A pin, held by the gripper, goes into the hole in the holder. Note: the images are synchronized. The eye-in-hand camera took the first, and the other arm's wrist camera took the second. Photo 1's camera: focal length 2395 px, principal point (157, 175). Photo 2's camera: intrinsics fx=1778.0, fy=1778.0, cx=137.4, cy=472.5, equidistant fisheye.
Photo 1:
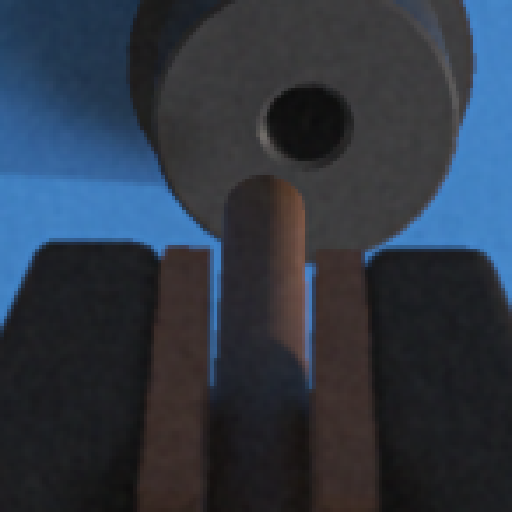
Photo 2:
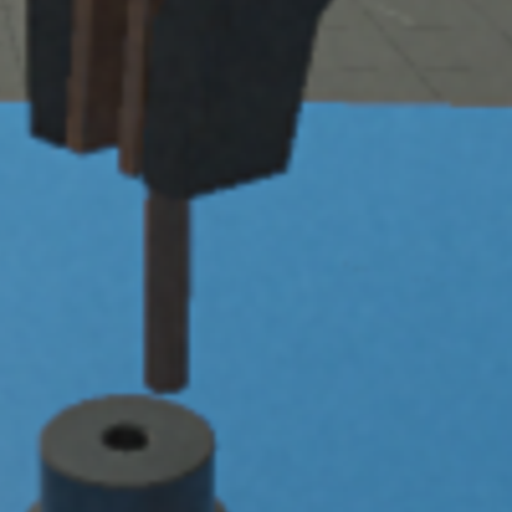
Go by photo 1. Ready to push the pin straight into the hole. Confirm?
No. Shift the pin 2.9 mm right and 3.1 mm closer to the camera. Then slide it straight in.
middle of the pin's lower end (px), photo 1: (264, 212)
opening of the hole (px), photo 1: (305, 126)
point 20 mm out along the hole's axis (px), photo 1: (315, 248)
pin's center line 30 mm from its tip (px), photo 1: (259, 435)
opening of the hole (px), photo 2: (126, 437)
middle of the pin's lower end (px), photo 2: (165, 383)
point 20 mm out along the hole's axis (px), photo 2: (126, 273)
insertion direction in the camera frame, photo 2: [0.00, 0.84, 0.54]
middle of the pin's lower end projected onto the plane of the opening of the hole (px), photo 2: (165, 435)
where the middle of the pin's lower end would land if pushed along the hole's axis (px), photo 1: (262, 173)
